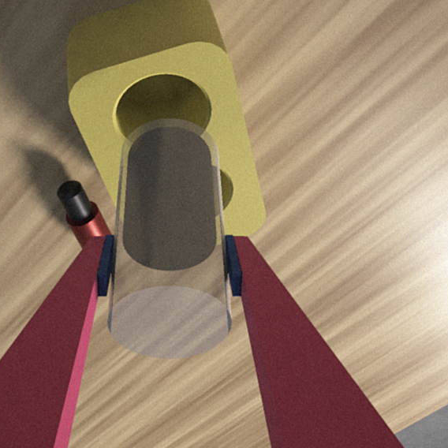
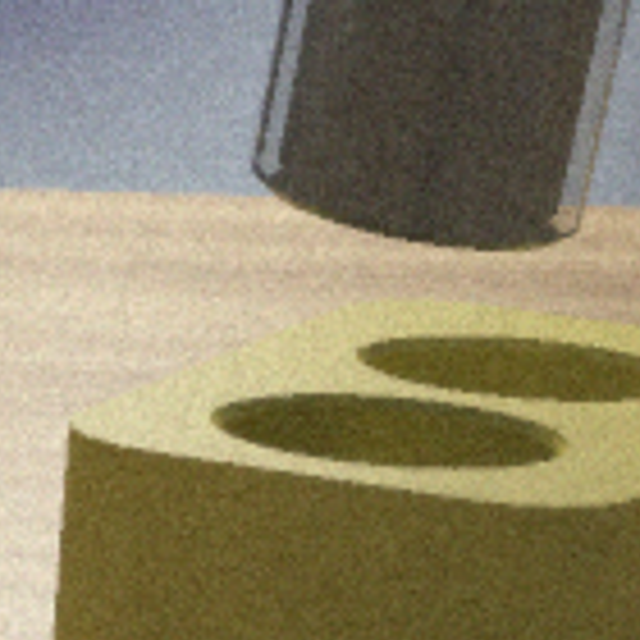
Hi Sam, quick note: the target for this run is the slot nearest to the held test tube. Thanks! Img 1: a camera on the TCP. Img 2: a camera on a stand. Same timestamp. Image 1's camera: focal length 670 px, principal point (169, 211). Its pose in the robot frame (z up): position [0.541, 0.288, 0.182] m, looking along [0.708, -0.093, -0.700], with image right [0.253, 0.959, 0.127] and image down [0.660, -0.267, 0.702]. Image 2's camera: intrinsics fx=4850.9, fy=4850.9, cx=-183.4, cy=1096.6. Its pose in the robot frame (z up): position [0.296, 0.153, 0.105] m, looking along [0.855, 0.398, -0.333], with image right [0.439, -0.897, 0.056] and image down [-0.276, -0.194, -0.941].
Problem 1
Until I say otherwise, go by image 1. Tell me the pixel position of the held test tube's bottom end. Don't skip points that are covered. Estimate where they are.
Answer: (169, 155)

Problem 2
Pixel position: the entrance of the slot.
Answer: (162, 115)

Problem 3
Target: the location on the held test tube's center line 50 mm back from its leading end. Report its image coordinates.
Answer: (169, 307)

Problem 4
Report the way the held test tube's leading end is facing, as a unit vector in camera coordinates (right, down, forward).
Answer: [0.00, -0.71, 0.71]

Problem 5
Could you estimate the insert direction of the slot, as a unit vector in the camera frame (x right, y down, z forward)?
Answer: [-0.13, -0.70, 0.70]

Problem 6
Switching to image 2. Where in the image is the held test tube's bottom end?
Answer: (413, 207)

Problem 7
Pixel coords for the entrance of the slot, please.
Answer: (389, 430)

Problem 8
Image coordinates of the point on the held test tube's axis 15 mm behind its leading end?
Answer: (452, 15)

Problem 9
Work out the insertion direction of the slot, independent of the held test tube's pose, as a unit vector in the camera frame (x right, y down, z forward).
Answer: [-0.06, 0.94, 0.33]

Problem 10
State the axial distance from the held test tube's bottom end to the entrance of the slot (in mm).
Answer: 18 mm

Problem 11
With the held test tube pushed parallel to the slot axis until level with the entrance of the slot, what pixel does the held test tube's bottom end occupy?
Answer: (391, 430)

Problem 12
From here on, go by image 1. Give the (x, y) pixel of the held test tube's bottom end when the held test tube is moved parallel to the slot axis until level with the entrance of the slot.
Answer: (161, 115)

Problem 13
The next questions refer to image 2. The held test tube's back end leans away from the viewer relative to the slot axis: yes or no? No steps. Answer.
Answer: No

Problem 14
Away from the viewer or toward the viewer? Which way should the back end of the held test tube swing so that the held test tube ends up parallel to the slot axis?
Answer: Away

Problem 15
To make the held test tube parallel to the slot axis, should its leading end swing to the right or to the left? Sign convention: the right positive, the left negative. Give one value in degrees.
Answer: 6

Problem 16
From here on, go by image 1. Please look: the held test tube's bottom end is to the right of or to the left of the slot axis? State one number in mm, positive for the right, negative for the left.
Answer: 0
